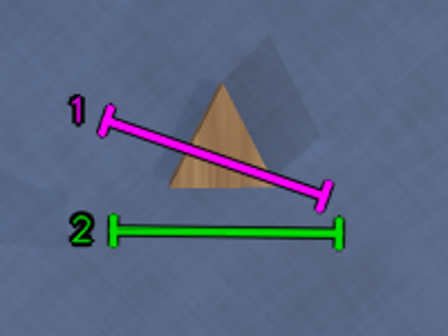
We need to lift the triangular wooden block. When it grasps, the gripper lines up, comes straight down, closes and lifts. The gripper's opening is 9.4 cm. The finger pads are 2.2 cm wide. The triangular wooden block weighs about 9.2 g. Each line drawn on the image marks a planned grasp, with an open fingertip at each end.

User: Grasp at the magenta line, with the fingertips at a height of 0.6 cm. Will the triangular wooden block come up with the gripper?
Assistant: Yes
